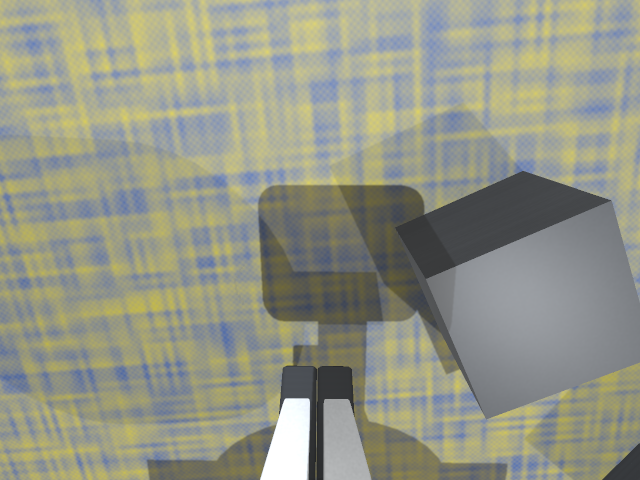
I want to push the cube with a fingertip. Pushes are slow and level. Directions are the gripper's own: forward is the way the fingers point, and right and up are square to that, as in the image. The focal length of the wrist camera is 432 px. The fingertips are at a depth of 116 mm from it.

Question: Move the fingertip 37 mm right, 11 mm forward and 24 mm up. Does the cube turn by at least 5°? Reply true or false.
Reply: true

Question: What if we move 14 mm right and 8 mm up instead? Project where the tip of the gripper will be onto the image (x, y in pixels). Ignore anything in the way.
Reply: (373, 358)

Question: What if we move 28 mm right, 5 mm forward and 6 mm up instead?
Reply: (421, 347)

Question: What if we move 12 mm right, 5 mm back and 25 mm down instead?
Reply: (356, 438)
